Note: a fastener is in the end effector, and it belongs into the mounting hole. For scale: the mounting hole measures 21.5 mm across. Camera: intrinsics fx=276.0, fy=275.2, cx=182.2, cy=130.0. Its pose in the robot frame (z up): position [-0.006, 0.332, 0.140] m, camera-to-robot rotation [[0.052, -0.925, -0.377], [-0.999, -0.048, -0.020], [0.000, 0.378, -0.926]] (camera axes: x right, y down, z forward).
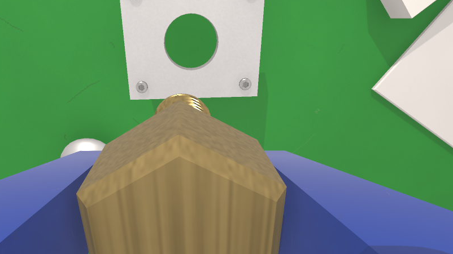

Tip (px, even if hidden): (182, 120)
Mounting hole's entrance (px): (191, 42)
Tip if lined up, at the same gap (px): (193, 49)

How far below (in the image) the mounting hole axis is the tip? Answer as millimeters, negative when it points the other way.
23.7

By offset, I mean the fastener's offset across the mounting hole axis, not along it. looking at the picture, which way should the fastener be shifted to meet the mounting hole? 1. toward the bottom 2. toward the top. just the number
2
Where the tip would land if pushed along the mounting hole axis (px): (182, 100)

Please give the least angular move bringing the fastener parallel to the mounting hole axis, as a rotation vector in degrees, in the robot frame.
[0, 0, 0]
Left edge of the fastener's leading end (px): (155, 120)
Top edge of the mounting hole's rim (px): (191, 13)
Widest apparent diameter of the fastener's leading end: 52 px
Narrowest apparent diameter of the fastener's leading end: 49 px

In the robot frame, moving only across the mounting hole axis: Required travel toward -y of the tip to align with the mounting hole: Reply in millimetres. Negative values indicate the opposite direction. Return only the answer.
2.3

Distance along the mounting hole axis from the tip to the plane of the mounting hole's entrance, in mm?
Can't tell exactly when looking along the axis: roughly 21 to 33 mm. A side view would help.

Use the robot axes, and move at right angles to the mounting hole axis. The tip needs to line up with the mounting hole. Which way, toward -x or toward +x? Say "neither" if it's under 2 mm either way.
+x
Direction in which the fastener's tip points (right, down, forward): [-0.01, -0.38, 0.93]
